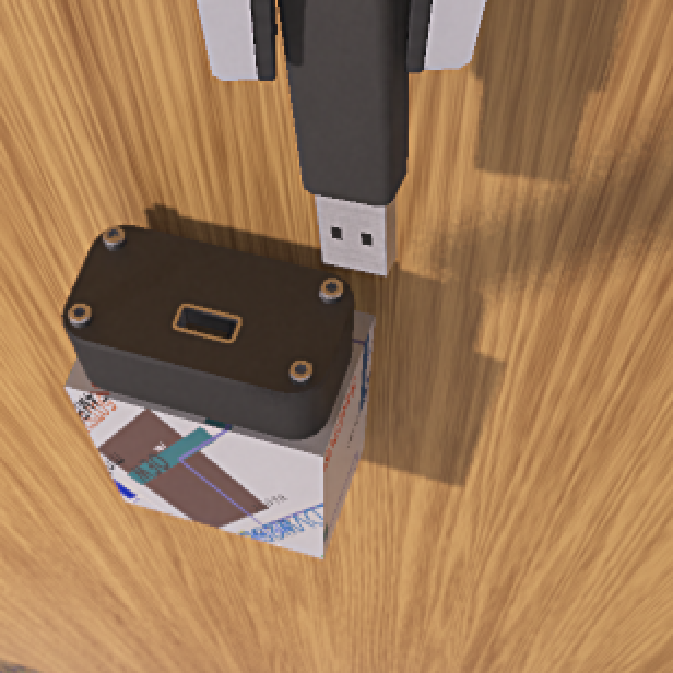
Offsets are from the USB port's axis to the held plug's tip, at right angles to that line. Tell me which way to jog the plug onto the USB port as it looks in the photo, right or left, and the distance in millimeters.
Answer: Left, 29.7 millimeters
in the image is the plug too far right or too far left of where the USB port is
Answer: too far right
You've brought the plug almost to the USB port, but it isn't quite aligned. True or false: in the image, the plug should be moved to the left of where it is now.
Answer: True
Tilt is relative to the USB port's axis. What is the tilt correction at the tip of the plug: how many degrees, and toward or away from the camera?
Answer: 3° away from the camera
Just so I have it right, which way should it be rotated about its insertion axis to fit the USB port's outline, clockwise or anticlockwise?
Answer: Anticlockwise
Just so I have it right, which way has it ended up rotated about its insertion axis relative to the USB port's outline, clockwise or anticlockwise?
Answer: Clockwise
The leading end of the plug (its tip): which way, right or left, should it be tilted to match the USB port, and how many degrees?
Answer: Left, 6°
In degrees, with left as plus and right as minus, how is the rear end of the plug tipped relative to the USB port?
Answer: +6°
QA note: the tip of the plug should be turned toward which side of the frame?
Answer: Left
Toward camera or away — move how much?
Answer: 14.0 mm away from the camera.
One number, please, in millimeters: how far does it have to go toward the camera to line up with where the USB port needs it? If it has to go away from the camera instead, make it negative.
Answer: -14.0 mm
